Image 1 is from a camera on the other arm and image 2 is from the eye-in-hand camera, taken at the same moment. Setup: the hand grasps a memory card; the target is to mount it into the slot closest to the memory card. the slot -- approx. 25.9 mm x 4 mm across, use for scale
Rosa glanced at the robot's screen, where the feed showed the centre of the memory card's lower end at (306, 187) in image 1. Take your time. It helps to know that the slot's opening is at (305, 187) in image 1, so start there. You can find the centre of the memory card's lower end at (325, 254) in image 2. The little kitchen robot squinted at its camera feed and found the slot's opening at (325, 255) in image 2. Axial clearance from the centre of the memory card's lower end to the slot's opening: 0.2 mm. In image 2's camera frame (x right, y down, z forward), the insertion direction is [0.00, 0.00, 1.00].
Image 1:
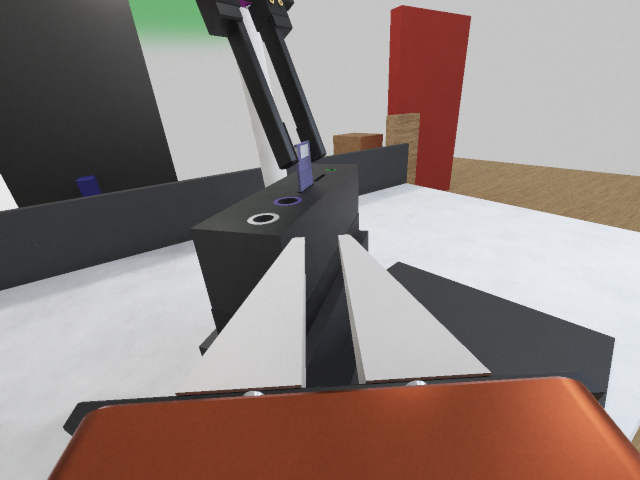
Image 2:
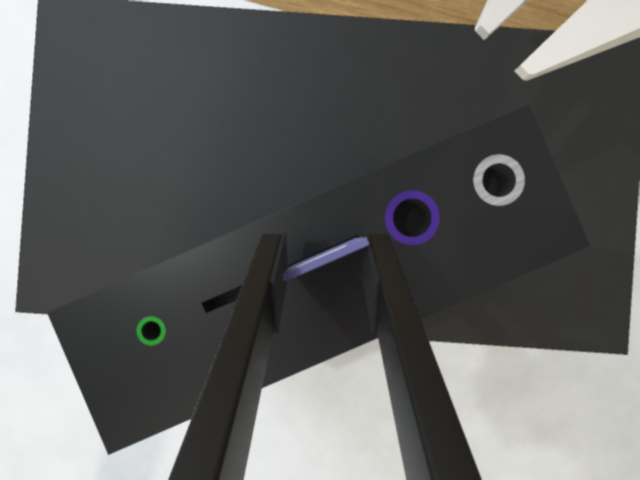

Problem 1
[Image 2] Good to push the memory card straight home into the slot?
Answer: Yes. It's lined up and straight, so slide it straight in.

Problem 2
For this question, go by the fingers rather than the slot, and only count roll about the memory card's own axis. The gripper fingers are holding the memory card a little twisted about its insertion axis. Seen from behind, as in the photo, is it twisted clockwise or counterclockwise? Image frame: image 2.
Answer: Counterclockwise

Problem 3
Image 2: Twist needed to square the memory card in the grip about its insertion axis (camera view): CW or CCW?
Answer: CW

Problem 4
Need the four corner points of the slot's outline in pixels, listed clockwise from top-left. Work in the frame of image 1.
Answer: (296, 192), (309, 183), (314, 183), (301, 192)

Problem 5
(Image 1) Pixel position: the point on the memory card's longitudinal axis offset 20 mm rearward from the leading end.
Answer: (303, 160)

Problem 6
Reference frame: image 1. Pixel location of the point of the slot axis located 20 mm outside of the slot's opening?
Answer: (303, 160)

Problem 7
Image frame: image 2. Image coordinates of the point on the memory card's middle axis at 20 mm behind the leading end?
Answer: (325, 257)

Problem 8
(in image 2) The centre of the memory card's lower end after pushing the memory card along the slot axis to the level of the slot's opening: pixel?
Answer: (325, 254)

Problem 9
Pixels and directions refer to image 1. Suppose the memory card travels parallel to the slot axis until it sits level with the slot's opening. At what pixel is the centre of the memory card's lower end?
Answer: (306, 187)
